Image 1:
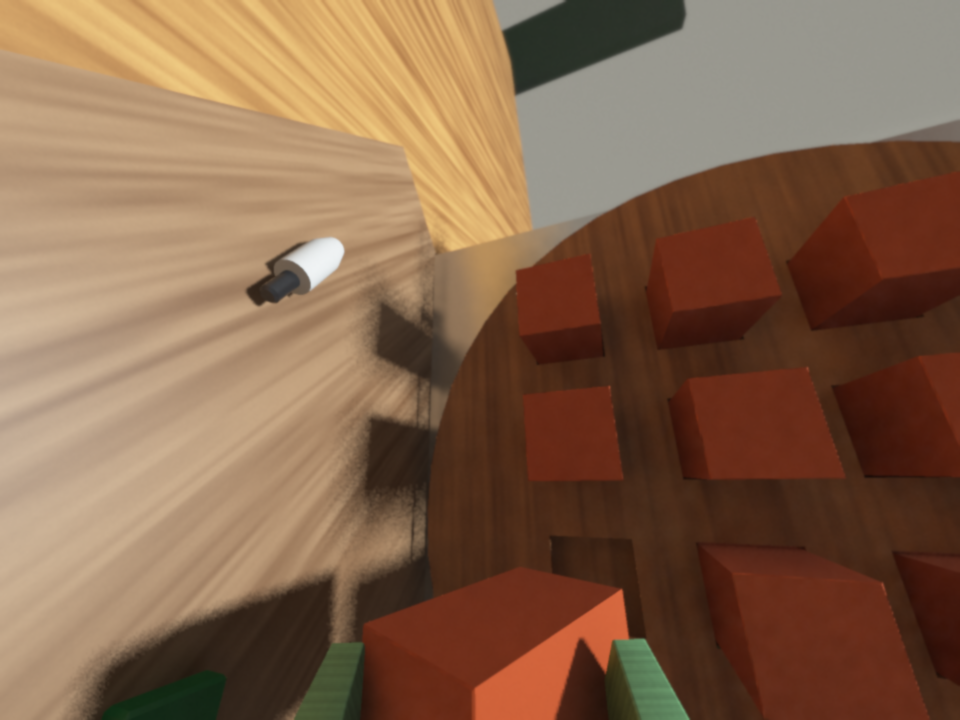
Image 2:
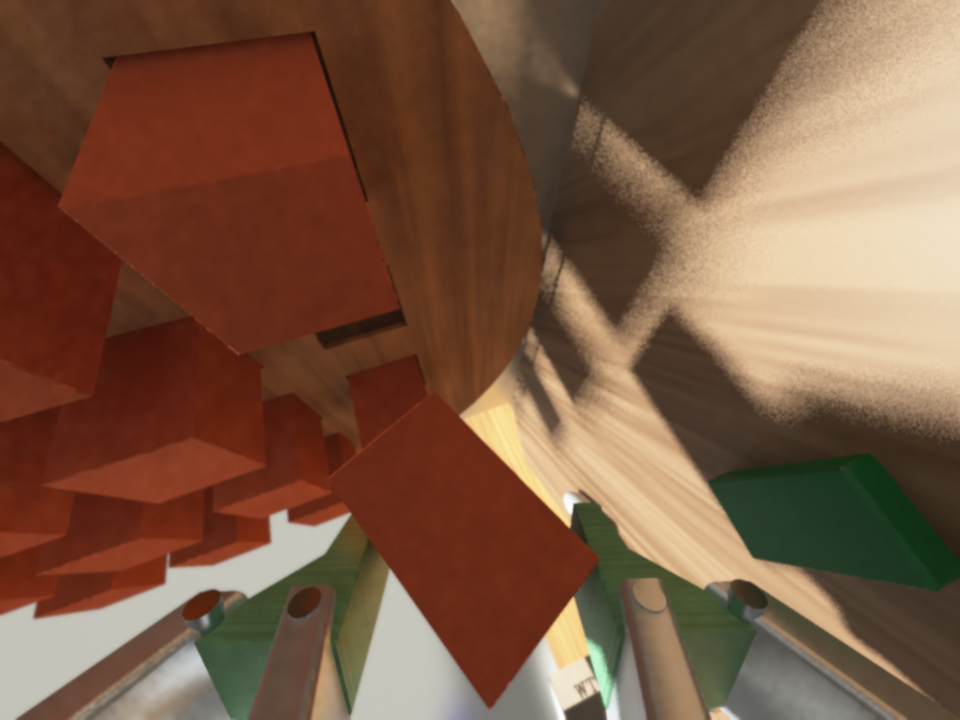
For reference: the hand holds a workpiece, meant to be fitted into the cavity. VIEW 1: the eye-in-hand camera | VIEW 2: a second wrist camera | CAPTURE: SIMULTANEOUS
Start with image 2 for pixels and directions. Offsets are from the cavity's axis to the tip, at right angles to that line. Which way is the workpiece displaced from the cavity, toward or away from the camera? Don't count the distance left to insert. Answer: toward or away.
toward
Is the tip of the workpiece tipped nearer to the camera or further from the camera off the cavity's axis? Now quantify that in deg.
5° further
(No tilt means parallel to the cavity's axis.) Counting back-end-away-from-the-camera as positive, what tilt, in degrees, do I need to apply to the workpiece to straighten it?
5 degrees
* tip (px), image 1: (572, 645)
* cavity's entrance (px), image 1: (594, 583)
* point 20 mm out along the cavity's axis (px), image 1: (590, 603)
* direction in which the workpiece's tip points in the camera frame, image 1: [0.69, 0.21, 0.69]
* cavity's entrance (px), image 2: (353, 311)
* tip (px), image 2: (397, 449)
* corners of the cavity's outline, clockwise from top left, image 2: (280, 292), (388, 264), (407, 325), (324, 349)
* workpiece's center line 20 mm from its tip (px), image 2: (452, 514)
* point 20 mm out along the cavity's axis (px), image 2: (366, 364)
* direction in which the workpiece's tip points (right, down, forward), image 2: [-0.70, -0.62, 0.37]
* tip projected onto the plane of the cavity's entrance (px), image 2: (361, 308)
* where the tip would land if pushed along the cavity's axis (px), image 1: (586, 583)
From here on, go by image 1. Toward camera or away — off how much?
1.1 mm away from the camera.
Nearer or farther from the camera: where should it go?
nearer
